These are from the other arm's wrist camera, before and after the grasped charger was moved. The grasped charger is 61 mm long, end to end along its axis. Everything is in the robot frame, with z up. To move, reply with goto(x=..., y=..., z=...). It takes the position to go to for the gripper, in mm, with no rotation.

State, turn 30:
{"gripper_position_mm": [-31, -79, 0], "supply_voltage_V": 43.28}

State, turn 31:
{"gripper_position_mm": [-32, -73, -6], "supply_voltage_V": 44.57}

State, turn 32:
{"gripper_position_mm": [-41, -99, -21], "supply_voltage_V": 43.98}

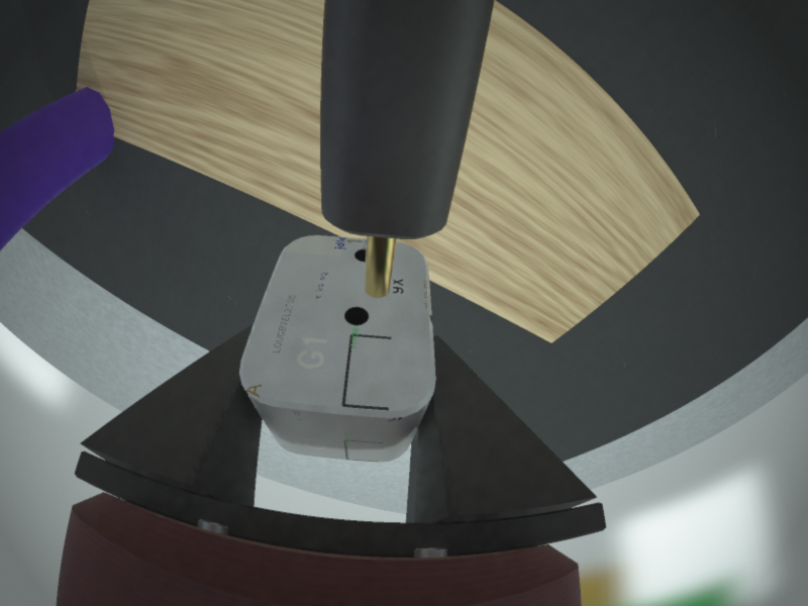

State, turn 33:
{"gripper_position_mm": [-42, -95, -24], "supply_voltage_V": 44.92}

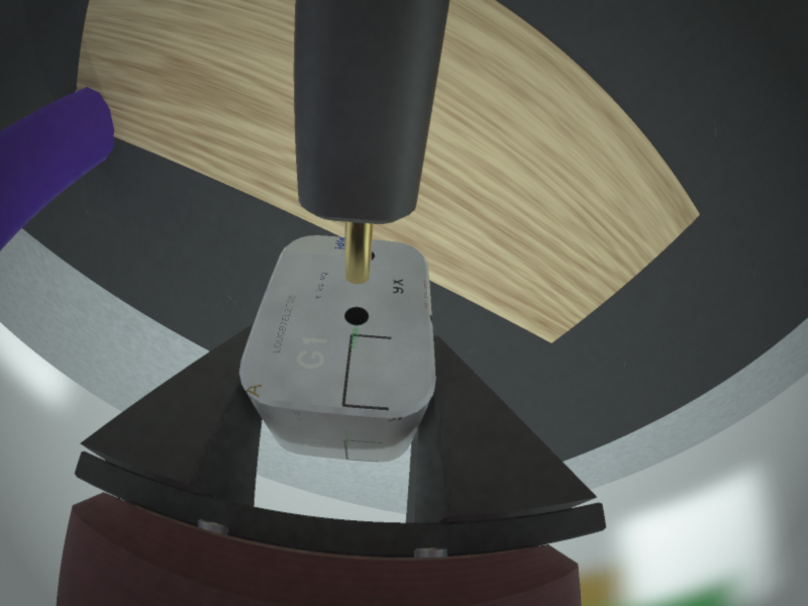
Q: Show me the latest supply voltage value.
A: 44.92 V

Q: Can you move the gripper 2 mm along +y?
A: goto(x=-42, y=-93, z=-24)

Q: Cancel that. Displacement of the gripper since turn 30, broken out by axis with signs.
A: [-11, -16, -24]

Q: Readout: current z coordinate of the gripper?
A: -24
